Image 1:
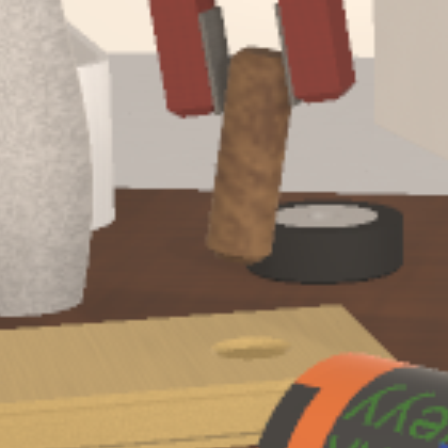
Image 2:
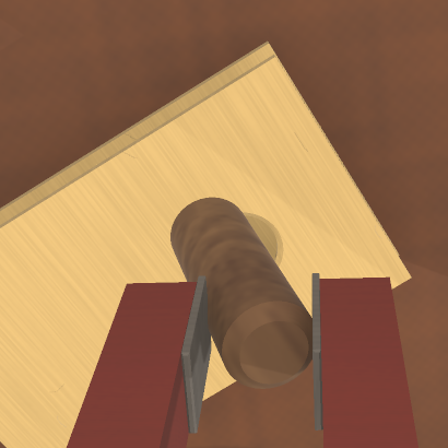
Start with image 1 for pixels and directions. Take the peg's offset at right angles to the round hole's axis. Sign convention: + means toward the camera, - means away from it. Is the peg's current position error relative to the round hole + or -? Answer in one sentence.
The error is -.
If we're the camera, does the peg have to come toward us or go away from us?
toward us
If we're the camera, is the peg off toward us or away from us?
away from us
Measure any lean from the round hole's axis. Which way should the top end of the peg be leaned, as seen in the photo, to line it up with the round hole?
Left
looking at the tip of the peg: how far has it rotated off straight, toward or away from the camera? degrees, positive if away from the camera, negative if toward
+2°
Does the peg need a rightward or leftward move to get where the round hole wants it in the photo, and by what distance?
Rightward, 2 mm
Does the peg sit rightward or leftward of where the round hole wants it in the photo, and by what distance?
Leftward, 2 mm
